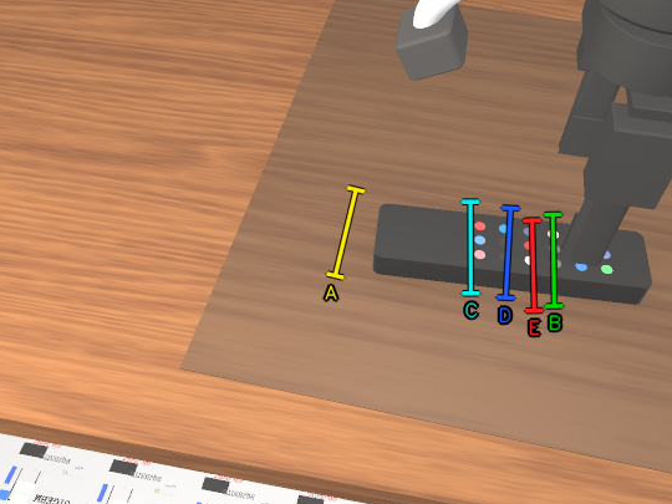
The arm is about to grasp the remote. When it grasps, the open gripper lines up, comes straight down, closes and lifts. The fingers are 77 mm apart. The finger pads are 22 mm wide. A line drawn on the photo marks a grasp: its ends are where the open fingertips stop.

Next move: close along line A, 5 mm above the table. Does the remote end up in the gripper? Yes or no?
No
